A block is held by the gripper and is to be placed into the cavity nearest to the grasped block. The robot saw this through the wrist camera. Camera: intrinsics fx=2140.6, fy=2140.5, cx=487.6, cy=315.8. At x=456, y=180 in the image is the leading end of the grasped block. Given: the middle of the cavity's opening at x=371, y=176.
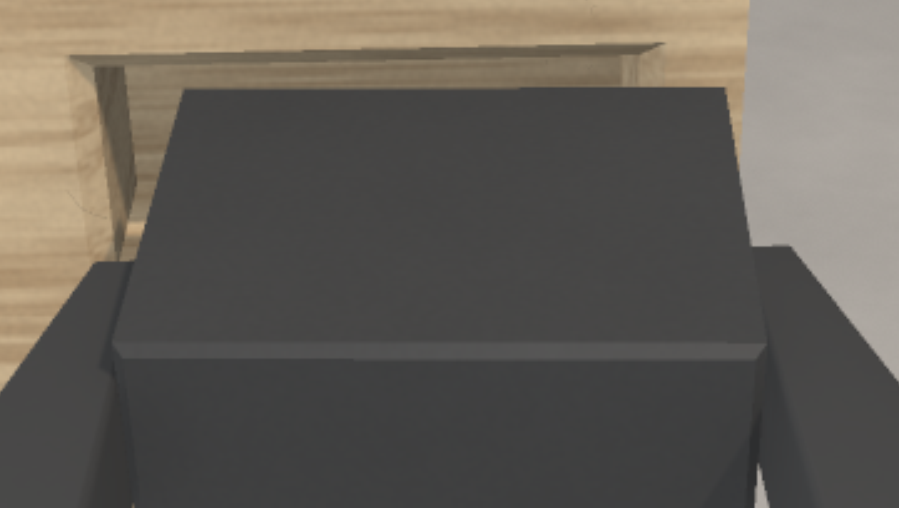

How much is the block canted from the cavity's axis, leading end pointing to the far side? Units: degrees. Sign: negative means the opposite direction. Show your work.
If it were straight, the block would be seen about 28° from end-on
It's seen about 30° from end-on
Its tail end leans 30 - 28 = 2° to the far side, so its leading end points to the near side
Answer: -2
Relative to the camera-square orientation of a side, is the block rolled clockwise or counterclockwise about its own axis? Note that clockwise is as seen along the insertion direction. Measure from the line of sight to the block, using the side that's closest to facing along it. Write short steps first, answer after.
Across its leading end, its midline runs from x=204, y=180 to x=709, y=180
Square to the camera, that would run from x=203, y=166 to x=708, y=194
So it's rolled about 4° counterclockwise
Answer: counterclockwise
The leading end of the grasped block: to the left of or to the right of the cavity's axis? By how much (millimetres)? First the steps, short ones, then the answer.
Leading end at x=456, y=180, cavity at x=371, y=176
Gap along the axis ≈ 1.4 mm
Pushed straight in, it lands at x=455, y=172
Its miss has a component of 84.6 px right
Scale that way ≈ 11.67 px/mm
Offset = 84.6 / 11.67 = 7.2 mm
Answer: right, 7.2 mm
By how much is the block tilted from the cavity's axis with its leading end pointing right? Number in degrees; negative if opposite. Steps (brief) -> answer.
Leading end at x=456, y=180
30 mm back along its center line: x=445, y=386
If it were straight, that would be at x=463, y=374
The difference has a component of 17.9 px left
At about 13.62 px/mm, that's 17.9 / 13.62 = 1.3 mm
Its tail end leans asin(1.3 / 30) = 2° that way, so its leading end points right
Answer: 2
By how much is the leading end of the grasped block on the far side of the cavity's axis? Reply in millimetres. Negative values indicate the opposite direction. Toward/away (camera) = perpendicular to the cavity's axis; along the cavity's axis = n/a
-0.3
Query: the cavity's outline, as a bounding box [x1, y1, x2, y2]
[90, 65, 641, 281]
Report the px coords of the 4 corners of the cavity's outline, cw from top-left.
x=90, y=76, x=641, y=65, x=635, y=269, x=114, y=281
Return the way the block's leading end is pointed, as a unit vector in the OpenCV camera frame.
[0.01, -0.56, 0.83]
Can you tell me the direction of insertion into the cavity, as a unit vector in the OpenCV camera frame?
[-0.03, -0.53, 0.85]
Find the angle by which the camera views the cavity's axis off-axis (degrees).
28°
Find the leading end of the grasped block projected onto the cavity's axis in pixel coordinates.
x=371, y=183
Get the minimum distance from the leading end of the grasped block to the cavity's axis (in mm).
7.3 mm
